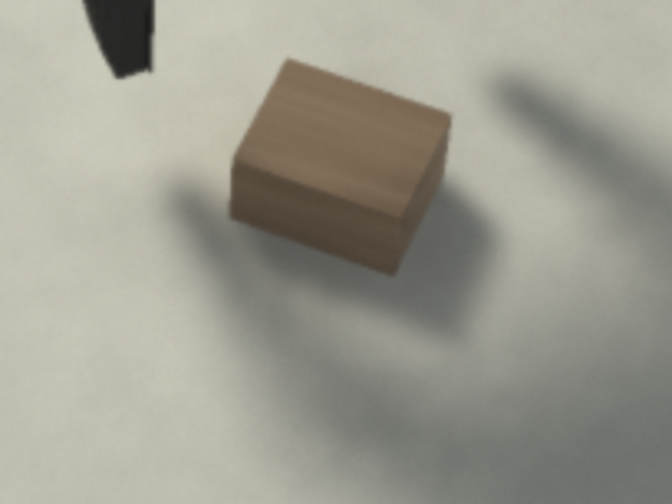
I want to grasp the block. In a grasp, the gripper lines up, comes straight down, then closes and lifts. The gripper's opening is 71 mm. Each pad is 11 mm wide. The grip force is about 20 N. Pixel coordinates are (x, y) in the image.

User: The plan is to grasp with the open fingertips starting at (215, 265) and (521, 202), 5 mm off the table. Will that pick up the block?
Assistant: No.
